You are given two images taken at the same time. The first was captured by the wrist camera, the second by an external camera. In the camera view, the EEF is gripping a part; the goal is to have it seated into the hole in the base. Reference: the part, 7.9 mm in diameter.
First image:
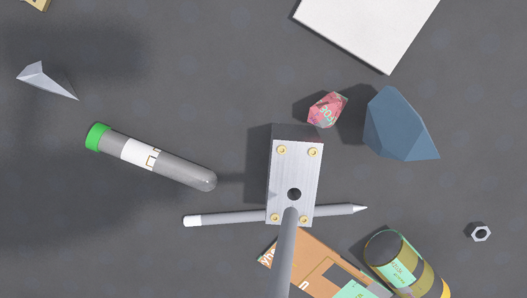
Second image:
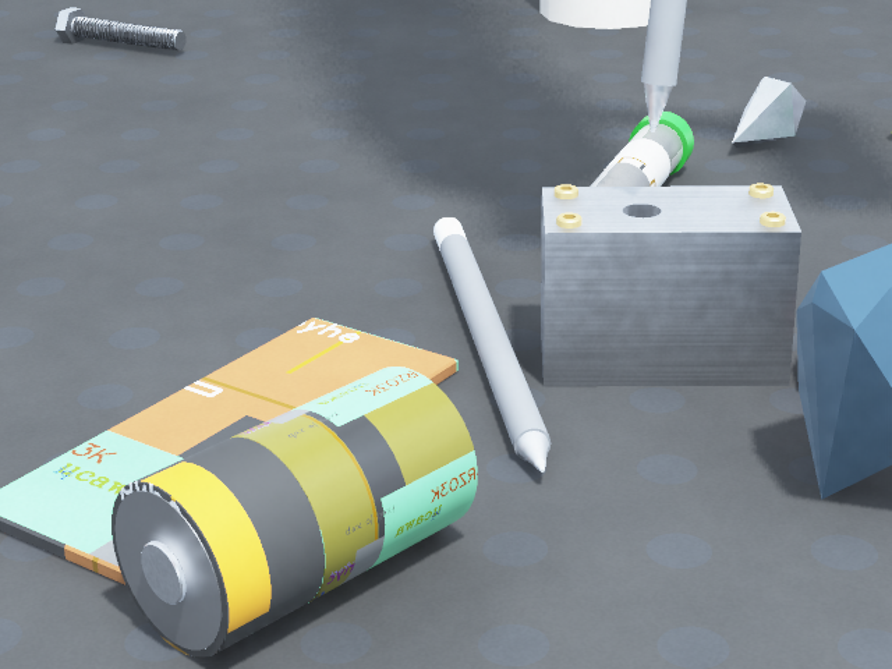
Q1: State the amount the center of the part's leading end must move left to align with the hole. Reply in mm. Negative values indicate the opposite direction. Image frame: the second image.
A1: 1.7

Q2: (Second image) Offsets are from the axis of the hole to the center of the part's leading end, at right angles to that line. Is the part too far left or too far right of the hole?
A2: right

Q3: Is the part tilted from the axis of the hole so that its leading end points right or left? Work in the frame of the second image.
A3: Left

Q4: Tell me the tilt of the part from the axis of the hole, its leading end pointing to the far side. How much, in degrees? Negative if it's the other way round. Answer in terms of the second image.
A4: -9.3

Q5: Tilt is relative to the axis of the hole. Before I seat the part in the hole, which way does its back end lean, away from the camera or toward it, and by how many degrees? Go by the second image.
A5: Away from the camera, by 9.3 degrees.

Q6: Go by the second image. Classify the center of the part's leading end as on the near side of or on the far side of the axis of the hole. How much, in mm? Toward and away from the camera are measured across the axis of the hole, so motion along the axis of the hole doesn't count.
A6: 2.8 mm to the far side

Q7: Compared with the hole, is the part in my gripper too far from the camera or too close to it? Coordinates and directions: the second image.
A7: It's too far from the camera.
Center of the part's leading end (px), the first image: (292, 205)
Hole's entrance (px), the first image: (294, 194)
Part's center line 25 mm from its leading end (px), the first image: (288, 225)
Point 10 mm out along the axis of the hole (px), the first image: (295, 202)
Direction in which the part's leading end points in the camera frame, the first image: [0.15, -0.22, 0.96]
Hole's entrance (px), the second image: (641, 210)
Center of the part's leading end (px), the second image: (652, 132)
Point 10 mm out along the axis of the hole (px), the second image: (643, 169)
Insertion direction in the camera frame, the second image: [0.02, 0.91, 0.42]
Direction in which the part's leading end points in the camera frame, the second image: [-0.09, 0.96, 0.28]
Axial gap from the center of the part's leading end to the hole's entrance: 17.8 mm
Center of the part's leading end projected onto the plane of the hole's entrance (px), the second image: (649, 206)
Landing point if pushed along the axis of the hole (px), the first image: (290, 190)
